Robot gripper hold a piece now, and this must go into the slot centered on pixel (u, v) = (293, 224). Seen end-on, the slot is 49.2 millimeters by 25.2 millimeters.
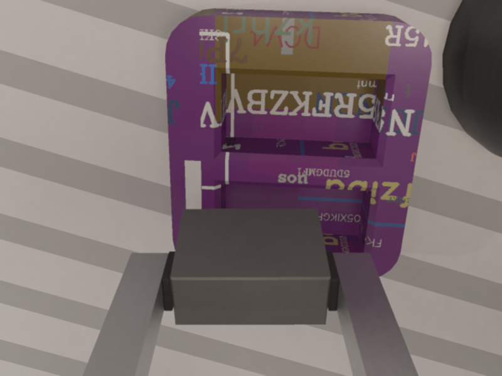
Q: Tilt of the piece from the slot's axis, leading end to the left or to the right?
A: left

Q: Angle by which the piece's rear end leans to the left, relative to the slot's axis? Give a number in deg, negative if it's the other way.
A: -4

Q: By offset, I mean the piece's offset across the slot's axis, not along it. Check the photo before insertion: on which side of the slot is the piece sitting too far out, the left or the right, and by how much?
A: The left, 13.9 mm

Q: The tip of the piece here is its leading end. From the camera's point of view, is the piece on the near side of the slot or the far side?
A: The near side.

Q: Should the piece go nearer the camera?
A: No

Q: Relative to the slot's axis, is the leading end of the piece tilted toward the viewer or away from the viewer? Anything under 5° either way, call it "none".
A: toward

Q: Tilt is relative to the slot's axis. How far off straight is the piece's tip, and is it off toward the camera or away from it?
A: 8°, toward the camera
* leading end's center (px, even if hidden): (250, 230)
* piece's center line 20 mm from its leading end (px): (250, 272)
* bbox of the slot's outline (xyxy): [220, 186, 372, 260]
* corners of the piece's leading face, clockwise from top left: (184, 209), (315, 209), (312, 250), (188, 250)
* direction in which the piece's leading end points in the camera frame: [0.00, -0.54, 0.84]
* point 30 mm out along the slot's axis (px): (294, 274)
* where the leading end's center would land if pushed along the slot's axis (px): (252, 217)
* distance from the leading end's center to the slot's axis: 14.1 mm
